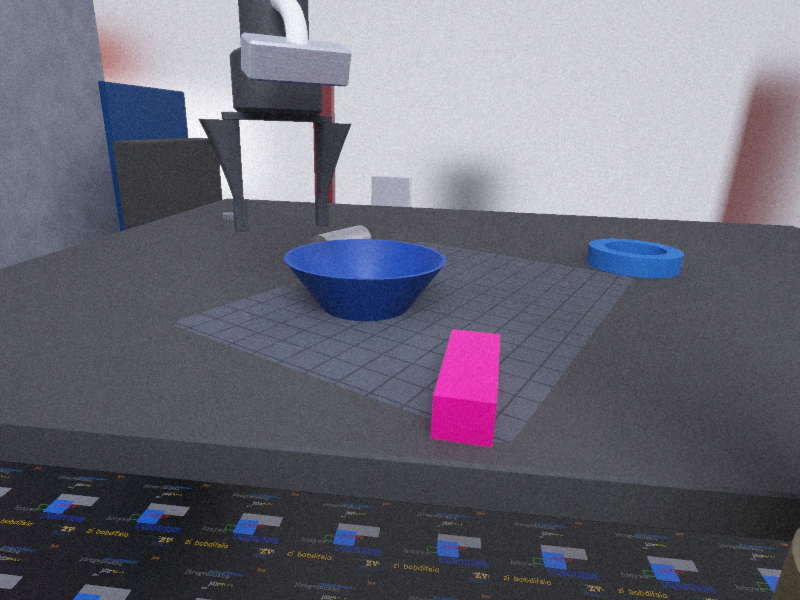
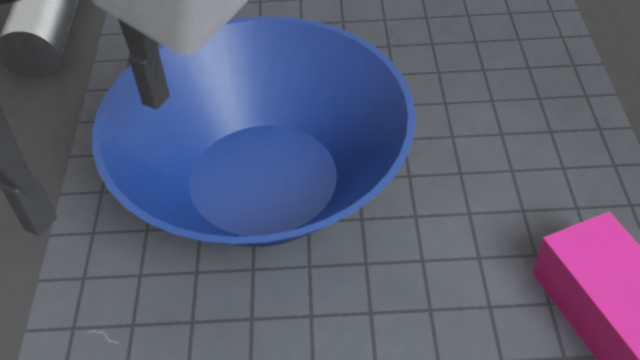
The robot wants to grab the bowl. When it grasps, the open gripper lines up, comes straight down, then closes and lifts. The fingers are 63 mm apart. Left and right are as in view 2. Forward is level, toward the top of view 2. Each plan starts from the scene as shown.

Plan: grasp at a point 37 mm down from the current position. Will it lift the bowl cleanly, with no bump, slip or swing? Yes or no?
No

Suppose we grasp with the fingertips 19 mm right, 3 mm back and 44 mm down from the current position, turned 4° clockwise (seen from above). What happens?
It swings in the fingers, since they grip too far from its center of mass.
